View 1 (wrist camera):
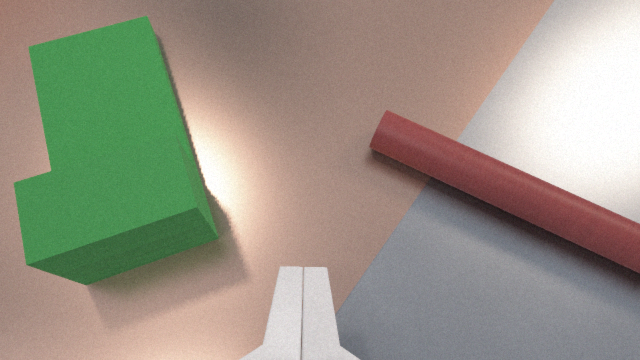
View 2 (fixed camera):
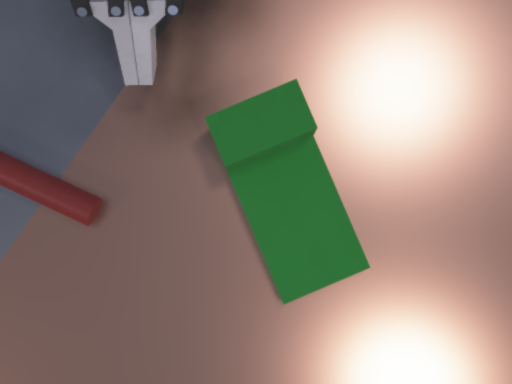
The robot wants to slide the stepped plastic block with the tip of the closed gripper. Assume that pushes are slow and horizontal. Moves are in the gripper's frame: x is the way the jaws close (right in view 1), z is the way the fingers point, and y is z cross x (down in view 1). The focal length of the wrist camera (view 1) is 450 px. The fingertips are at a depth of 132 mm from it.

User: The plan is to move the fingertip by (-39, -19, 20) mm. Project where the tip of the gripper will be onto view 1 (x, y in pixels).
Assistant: (180, 201)

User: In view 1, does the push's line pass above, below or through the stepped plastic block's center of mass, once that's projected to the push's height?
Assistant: Through it

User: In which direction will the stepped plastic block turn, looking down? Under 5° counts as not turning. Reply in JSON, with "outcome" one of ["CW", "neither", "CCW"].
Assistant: {"outcome": "neither"}

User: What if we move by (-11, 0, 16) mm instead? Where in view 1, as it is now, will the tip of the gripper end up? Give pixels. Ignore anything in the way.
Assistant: (270, 261)
